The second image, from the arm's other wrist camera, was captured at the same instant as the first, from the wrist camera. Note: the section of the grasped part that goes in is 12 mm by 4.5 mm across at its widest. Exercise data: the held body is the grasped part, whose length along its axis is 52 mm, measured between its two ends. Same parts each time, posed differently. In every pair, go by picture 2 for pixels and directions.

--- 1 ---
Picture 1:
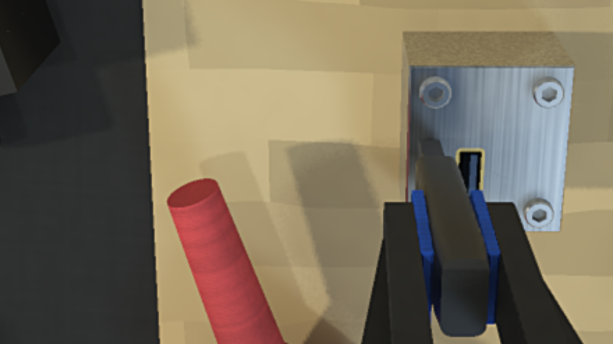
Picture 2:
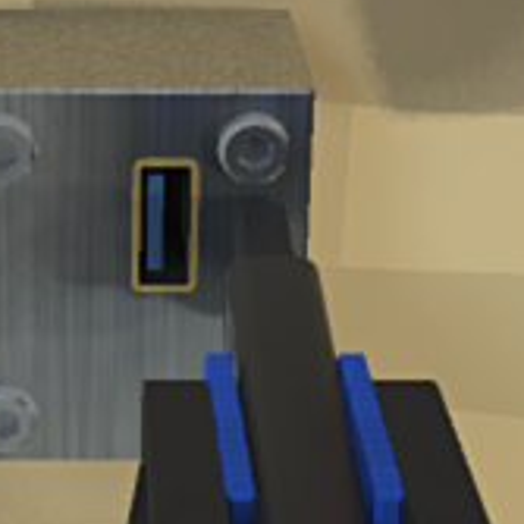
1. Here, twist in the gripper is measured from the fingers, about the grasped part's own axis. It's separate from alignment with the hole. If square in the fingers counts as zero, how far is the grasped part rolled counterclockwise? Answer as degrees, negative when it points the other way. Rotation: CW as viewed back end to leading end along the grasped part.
0.0

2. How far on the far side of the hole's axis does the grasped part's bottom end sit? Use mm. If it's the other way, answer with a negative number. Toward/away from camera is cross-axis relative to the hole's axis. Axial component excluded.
+4.4

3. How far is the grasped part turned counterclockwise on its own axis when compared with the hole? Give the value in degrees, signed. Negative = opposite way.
0.0
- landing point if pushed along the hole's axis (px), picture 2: (258, 254)
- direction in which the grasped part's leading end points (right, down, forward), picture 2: [0.02, -0.40, 0.92]

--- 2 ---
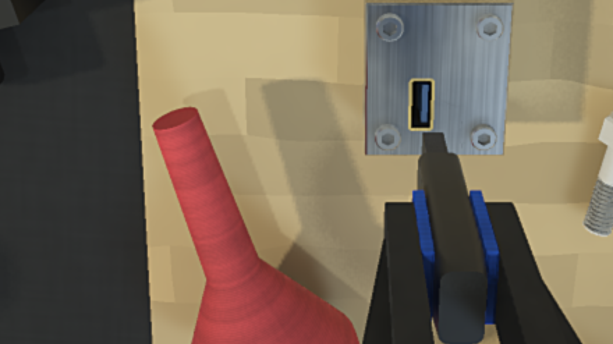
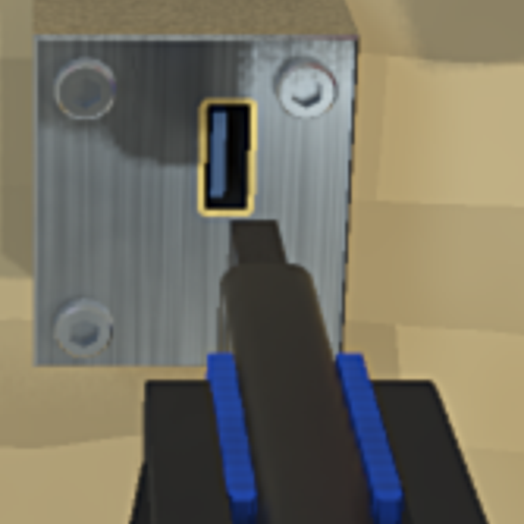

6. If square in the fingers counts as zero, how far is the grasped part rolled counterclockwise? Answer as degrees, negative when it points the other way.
0.0

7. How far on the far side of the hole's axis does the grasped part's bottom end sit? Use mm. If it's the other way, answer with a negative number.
0.0

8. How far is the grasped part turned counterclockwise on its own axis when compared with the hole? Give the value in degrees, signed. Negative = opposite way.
0.0
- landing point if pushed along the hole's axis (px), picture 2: (227, 157)
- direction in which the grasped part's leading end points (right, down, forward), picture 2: [0.00, -0.33, 0.94]
